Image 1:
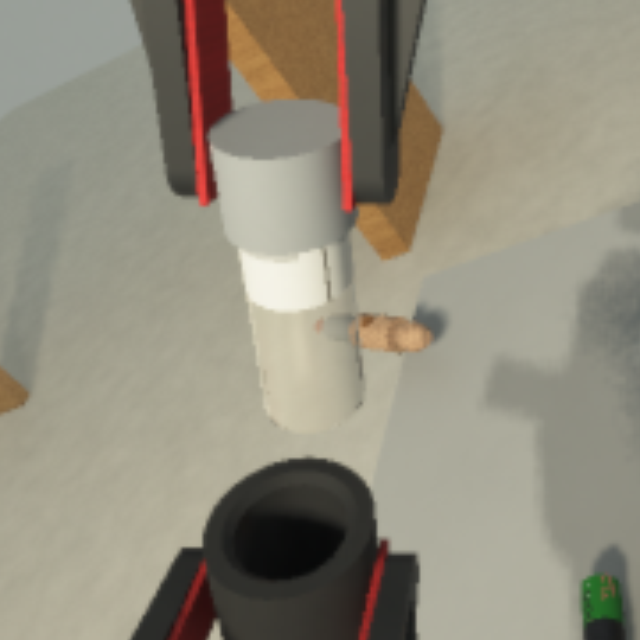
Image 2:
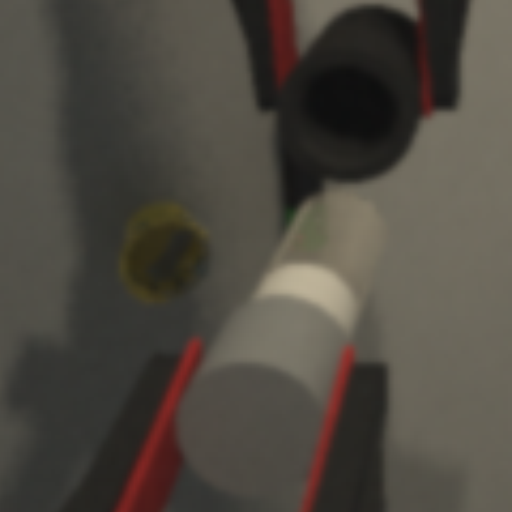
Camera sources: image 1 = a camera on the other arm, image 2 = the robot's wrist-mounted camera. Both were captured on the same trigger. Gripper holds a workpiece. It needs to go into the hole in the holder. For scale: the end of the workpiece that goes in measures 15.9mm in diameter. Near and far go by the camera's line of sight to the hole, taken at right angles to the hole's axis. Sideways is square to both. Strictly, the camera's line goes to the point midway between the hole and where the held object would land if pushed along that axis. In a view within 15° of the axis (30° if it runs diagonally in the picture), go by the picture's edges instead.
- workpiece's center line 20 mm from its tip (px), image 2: (311, 296)
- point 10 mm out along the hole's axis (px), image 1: (282, 474)
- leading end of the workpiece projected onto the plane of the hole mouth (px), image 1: (320, 433)
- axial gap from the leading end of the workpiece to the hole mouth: 7 mm
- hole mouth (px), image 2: (345, 116)
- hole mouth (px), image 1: (290, 522)
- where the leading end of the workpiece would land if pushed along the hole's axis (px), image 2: (349, 211)
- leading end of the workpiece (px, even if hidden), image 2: (340, 231)
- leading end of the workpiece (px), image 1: (316, 400)

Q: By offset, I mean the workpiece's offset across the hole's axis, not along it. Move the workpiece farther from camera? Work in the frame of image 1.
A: No

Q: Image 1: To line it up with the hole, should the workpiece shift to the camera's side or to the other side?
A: the camera's side
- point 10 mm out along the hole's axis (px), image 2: (332, 140)
